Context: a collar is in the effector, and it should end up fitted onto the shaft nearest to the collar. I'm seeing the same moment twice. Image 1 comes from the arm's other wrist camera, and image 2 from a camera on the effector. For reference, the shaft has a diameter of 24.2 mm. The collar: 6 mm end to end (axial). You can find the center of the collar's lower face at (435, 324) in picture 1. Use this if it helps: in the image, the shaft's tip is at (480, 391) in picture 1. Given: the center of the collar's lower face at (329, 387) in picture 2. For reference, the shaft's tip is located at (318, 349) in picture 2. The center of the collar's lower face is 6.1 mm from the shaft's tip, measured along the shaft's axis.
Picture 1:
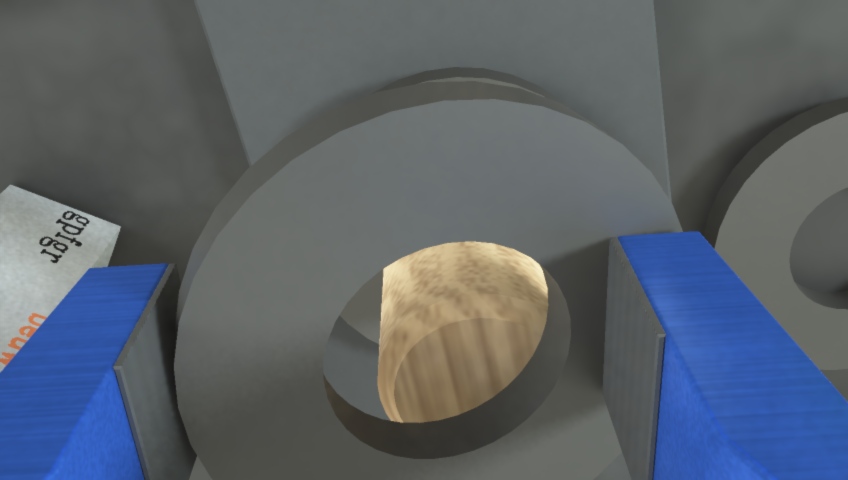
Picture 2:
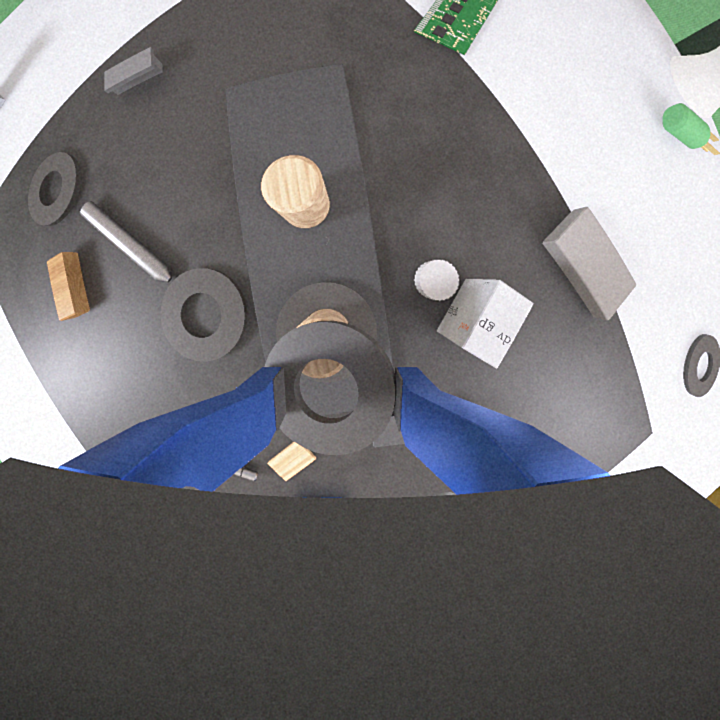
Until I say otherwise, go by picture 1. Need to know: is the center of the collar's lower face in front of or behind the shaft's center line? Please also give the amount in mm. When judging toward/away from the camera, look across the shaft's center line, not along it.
14 mm in front
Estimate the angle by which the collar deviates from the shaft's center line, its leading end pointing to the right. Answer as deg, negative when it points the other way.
-13.5
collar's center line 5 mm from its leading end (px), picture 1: (448, 351)
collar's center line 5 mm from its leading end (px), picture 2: (326, 391)
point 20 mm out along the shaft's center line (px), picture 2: (312, 361)
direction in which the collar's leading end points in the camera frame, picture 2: [0.23, -0.22, 0.95]
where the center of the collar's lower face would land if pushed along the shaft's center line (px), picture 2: (330, 383)
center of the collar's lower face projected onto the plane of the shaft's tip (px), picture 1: (433, 294)
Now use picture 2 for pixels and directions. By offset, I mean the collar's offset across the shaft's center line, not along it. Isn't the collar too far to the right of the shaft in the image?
Yes
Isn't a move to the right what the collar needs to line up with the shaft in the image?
No
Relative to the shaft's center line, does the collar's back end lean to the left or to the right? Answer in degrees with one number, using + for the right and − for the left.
-13.6
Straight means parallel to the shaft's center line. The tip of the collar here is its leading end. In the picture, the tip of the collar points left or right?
right
